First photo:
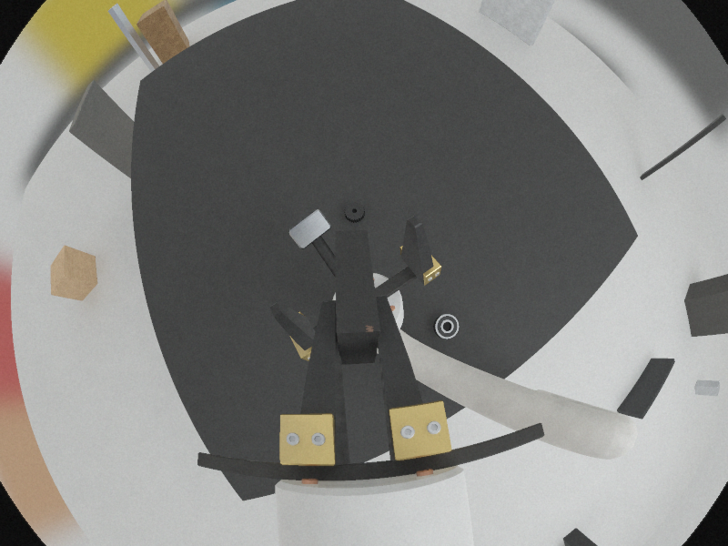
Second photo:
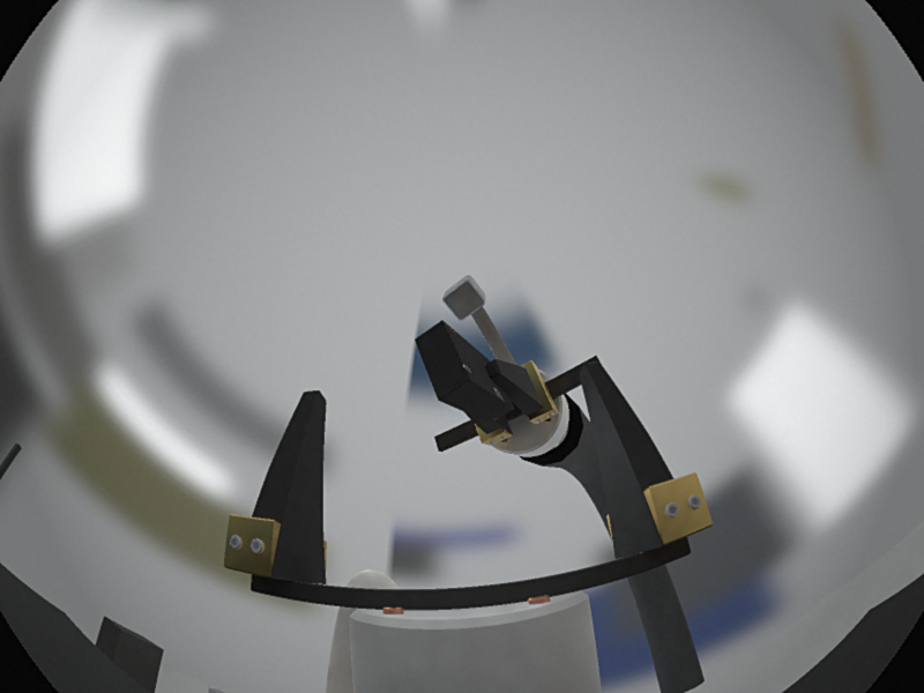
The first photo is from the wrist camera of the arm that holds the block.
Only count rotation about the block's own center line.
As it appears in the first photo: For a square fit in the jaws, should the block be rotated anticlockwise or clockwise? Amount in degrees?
anticlockwise, 5 deg
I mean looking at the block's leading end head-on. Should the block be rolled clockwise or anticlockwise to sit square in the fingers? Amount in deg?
clockwise, 5 deg
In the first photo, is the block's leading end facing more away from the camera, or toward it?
away
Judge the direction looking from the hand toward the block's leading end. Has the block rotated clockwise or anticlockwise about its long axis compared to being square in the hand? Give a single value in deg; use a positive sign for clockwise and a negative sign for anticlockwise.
+5
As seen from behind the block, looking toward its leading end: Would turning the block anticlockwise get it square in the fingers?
yes
